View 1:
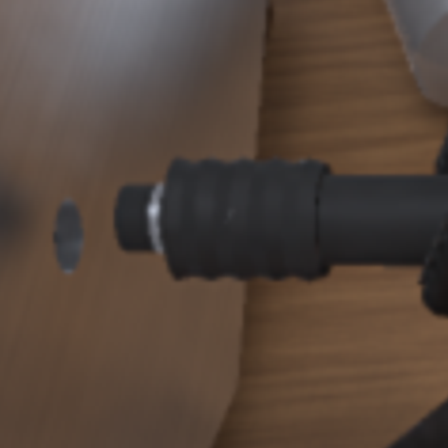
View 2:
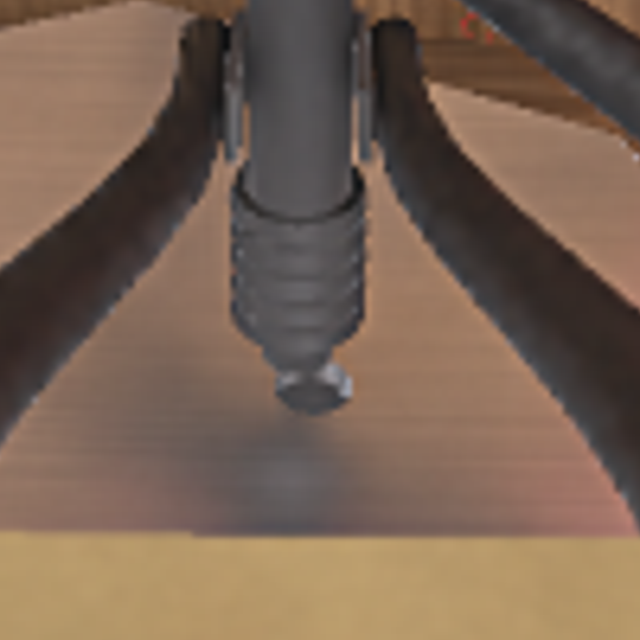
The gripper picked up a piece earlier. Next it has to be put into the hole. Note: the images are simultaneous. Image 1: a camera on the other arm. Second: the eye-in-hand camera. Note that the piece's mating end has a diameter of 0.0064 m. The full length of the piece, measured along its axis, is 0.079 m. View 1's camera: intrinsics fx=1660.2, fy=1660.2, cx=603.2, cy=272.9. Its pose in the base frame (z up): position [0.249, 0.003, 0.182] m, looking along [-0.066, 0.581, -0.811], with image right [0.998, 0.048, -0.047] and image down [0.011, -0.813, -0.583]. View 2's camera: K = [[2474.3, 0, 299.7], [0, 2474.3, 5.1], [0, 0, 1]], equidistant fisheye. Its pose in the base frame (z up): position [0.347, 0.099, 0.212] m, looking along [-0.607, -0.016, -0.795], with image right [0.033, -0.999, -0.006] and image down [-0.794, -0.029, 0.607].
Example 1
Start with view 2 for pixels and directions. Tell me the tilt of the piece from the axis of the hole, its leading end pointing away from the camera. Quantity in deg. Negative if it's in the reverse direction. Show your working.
If it were straight, the piece would be seen about 45° from end-on
It's seen about 47° from end-on
Its back end leans 47 - 45 = 2° further from the camera, so its leading end points nearer to the camera
Answer: -2
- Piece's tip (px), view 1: (124, 218)
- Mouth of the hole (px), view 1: (68, 236)
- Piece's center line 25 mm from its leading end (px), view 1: (391, 220)
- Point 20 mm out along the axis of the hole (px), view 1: (279, 239)
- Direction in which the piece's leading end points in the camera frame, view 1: [-1.00, -0.01, 0.02]
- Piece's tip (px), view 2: (297, 351)
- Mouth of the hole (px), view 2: (313, 386)
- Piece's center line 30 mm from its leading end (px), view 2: (299, 75)
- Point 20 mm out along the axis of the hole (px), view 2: (321, 219)
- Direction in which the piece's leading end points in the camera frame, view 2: [-0.01, 0.81, 0.58]
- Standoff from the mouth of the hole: 5.2 mm
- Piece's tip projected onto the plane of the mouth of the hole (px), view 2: (295, 393)
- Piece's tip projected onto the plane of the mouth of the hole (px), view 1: (69, 218)
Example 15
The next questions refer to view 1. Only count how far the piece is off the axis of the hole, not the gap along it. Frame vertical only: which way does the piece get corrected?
Toward the bottom
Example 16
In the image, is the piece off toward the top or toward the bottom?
Top
